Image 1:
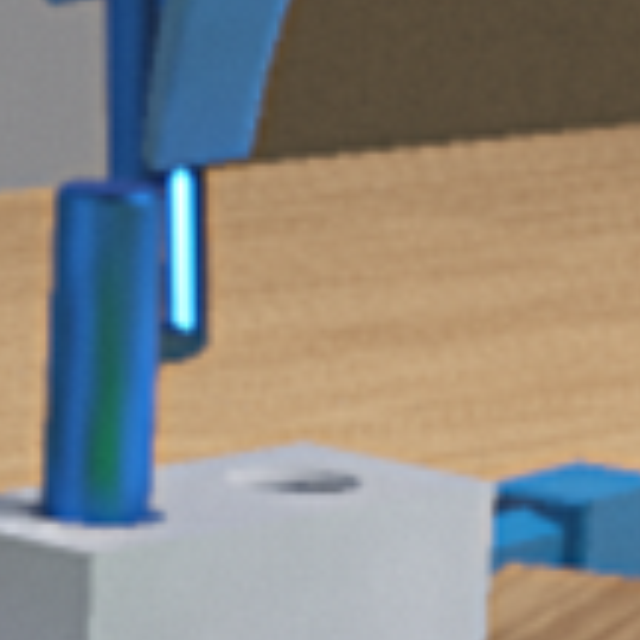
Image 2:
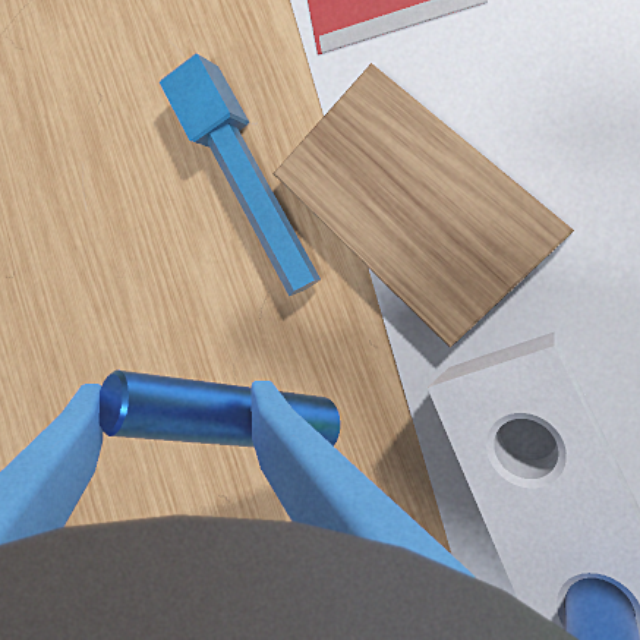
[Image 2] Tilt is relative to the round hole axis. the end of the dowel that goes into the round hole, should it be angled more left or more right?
left

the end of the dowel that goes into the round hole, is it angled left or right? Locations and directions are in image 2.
right

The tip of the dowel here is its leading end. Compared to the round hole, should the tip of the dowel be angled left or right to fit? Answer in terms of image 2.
Left.

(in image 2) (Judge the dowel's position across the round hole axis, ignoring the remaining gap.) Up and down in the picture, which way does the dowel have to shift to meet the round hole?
Down

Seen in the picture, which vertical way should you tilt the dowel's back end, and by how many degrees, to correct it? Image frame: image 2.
Down, 11°

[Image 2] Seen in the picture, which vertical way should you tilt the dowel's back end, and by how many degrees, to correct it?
Down, 11°

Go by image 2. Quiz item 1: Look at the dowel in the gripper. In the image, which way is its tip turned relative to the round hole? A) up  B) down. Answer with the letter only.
B

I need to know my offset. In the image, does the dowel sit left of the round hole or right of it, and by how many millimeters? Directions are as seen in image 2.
Left of it, 44 mm

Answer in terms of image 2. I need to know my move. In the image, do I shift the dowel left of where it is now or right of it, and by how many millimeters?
Right of it, 44 mm

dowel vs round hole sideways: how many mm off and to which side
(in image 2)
44 mm, left
